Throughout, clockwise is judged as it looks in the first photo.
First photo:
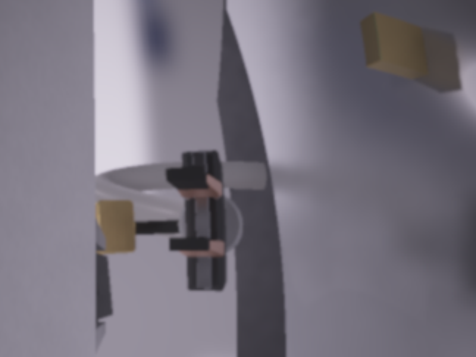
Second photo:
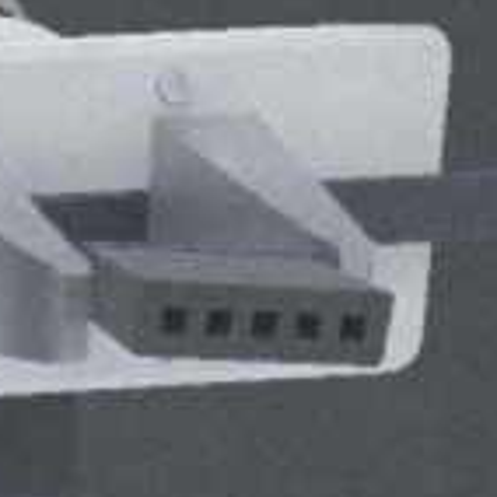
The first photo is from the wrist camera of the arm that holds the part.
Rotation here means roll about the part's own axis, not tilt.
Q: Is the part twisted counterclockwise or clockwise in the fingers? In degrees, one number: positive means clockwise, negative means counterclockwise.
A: -5.6
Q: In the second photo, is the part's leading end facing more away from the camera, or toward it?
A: Toward
